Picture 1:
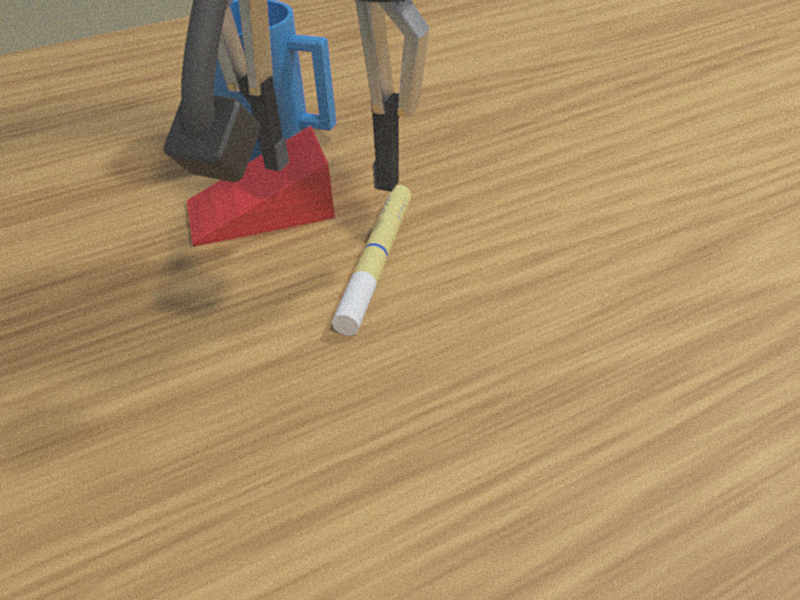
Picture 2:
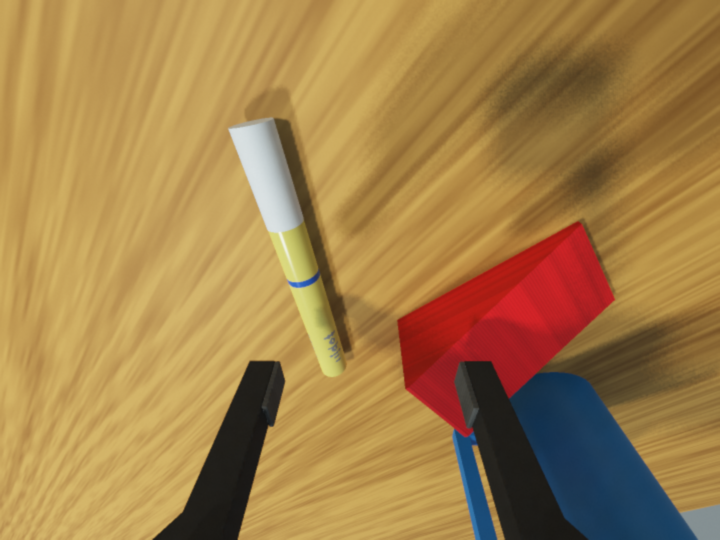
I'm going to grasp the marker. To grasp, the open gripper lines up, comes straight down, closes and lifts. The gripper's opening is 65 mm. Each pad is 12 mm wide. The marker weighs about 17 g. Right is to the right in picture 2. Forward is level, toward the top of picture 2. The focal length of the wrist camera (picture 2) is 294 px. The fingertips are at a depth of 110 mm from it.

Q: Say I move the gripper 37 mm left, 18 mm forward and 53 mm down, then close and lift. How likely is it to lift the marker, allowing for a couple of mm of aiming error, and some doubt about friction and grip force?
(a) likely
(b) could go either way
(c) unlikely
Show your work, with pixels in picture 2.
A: Open fingertips: [228, 254] and [360, 253]
Their height above the table: 2 mm
Way in: clear.
The fingers overlap it by 14 mm from their tips.
Width at the pads: 17 mm
Once gripped, the pads press on it head-on.
Weight: about 17 g
Center of mass: [303, 277], 10 mm horizontally from the middle of where it's gripped
The pads can hold that.
Answer: a
